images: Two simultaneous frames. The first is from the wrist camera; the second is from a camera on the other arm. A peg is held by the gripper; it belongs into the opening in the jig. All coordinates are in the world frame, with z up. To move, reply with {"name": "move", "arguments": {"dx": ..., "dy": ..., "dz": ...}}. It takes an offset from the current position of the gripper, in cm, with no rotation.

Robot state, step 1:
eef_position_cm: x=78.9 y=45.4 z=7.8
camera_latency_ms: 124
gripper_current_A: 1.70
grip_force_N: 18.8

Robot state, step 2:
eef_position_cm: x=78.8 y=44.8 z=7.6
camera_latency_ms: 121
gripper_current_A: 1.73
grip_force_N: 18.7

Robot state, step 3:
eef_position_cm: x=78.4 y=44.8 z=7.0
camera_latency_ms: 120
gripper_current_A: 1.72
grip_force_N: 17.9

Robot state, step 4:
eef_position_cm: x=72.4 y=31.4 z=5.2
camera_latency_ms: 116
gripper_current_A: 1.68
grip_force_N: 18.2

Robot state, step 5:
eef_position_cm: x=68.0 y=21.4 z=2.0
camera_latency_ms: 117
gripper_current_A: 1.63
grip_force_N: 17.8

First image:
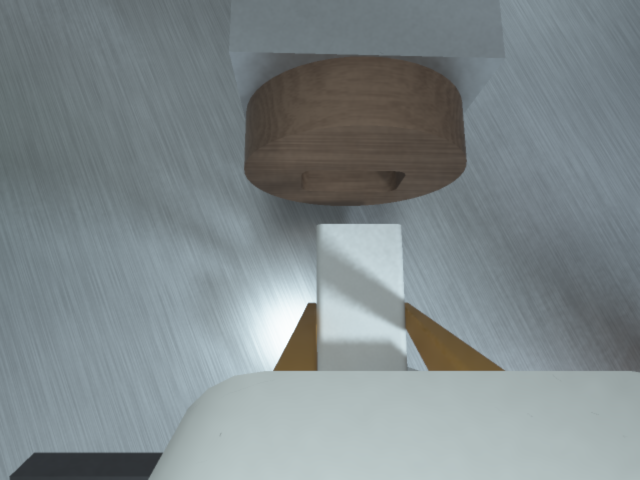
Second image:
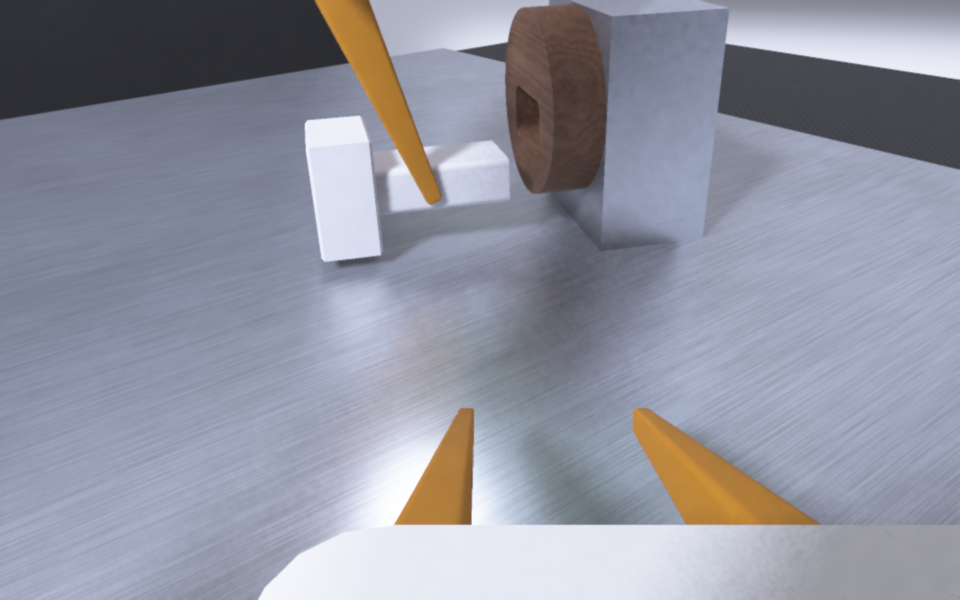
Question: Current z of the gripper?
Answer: 2.0 cm
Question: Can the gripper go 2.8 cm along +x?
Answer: {"name": "move", "arguments": {"dx": 2.8, "dy": 0.0, "dz": 0.0}}
